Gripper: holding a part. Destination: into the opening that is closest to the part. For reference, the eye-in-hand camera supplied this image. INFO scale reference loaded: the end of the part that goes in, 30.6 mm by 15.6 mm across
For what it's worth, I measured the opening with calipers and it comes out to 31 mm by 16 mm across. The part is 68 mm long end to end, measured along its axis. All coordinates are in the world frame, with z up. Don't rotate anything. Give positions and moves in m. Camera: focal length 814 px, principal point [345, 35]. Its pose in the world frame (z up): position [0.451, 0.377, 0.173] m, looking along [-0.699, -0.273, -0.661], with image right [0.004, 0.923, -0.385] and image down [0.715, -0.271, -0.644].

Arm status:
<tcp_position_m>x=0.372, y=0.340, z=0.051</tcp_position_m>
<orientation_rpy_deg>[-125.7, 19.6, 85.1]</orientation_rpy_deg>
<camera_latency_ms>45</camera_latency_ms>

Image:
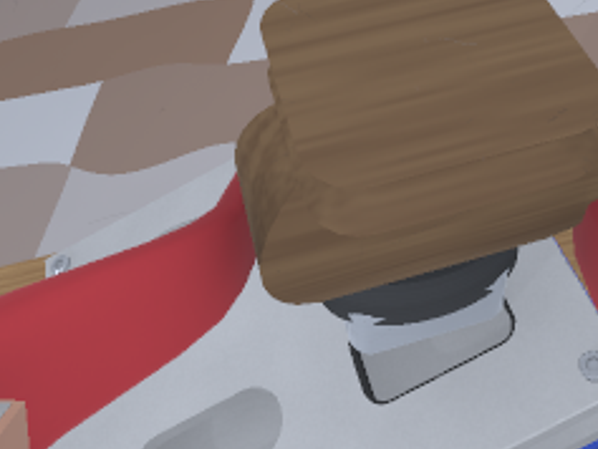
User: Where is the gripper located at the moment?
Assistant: x=0.372, y=0.340, z=0.051

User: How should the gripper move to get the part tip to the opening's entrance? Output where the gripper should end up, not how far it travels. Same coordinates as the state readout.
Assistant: x=0.376, y=0.340, z=0.046

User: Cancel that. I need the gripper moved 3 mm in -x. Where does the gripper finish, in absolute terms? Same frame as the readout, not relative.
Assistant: x=0.369, y=0.340, z=0.051
